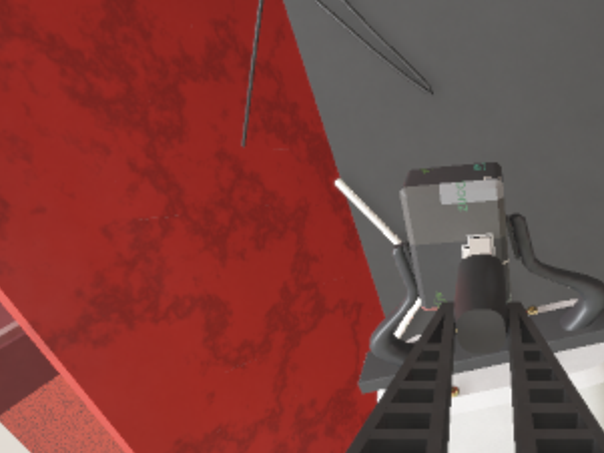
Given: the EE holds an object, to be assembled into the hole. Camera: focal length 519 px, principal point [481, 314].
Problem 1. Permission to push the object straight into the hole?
Yes. It's lined up and straight, so push it straight in.
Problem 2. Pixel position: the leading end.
[481, 253]
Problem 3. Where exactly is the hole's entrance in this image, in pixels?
[481, 253]
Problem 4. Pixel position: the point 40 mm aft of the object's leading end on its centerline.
[481, 324]
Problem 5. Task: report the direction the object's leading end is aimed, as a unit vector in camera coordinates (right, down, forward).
[0.00, -0.57, 0.82]
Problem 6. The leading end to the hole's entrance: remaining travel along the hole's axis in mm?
0 mm
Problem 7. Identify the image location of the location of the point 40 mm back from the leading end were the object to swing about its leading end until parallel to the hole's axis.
[481, 323]
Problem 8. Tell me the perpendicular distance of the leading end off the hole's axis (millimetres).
0 mm
